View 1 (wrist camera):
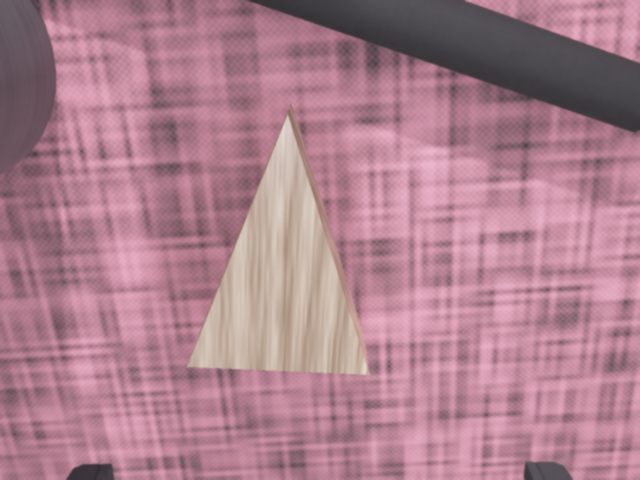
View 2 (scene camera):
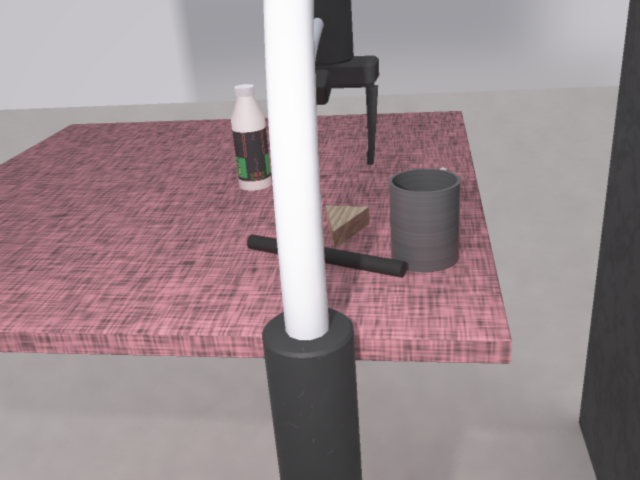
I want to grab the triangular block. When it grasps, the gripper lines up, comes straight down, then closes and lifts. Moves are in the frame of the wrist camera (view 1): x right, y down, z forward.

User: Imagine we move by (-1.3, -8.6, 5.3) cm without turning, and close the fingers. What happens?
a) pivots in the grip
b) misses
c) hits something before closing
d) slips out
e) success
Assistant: e

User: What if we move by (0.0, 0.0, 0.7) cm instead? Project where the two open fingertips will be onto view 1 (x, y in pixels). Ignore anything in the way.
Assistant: (124, 458) and (513, 456)

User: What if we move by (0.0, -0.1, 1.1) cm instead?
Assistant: (128, 451) and (509, 449)

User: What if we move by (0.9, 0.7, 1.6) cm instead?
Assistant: (170, 472) and (537, 470)

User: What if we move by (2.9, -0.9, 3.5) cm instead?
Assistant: (259, 392) and (586, 390)

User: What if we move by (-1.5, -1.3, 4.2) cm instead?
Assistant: (112, 373) and (425, 371)

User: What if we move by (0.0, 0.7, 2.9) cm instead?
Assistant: (149, 457) and (487, 455)
